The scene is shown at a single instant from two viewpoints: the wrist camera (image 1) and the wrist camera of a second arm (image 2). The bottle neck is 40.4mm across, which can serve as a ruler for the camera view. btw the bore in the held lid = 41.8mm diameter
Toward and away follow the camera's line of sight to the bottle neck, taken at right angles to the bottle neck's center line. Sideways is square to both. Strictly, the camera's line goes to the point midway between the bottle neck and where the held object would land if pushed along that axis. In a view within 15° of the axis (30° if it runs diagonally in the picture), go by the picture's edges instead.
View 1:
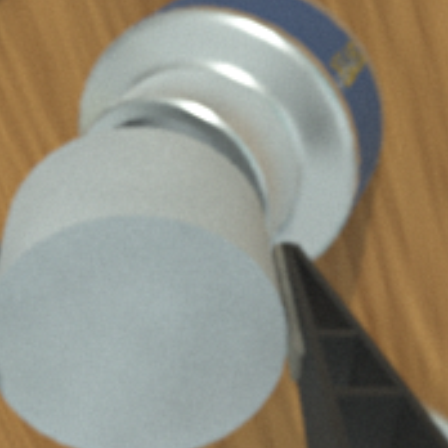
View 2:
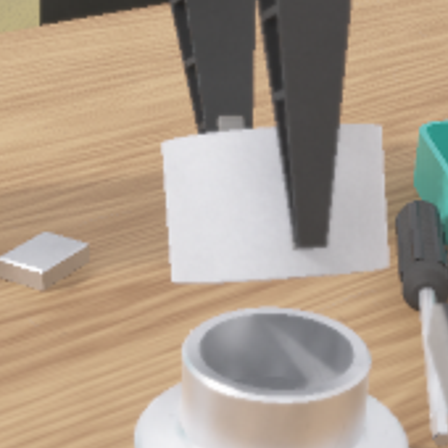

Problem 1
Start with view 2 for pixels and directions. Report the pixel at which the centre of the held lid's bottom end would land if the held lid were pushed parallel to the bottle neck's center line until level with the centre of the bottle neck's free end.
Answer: [275, 345]
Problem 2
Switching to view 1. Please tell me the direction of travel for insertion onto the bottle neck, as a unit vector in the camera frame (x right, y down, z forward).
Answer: [0.41, -0.49, 0.77]
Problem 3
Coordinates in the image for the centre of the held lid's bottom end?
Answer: [136, 246]
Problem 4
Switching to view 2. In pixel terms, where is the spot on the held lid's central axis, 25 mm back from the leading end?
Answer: [272, 153]
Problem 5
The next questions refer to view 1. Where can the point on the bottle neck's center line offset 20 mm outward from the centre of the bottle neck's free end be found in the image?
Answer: [118, 250]
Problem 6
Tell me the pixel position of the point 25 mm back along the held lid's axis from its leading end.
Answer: [135, 333]
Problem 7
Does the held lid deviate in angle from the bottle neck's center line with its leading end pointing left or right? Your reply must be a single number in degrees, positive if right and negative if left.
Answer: -21
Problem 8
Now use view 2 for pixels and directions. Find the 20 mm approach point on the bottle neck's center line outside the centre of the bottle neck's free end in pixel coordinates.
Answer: [281, 264]
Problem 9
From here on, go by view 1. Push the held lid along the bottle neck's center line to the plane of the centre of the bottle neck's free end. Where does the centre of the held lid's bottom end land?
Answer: [174, 205]
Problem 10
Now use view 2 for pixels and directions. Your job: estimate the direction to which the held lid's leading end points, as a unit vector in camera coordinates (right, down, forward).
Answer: [0.07, 0.99, 0.11]
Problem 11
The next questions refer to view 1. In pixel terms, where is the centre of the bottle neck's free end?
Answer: [165, 200]
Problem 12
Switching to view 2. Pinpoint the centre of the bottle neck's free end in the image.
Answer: [276, 349]
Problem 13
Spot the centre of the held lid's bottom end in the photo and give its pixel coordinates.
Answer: [279, 275]
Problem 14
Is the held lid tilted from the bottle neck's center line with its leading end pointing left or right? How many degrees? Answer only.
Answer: Right, 7°
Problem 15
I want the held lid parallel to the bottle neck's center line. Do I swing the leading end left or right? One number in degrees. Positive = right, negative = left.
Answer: -7
